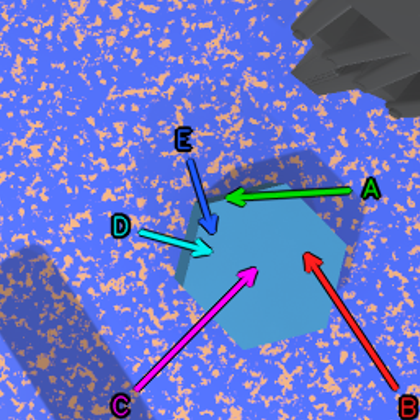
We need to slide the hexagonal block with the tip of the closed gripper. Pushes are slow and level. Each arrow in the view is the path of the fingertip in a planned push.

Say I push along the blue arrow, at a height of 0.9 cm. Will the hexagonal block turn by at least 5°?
Yes.
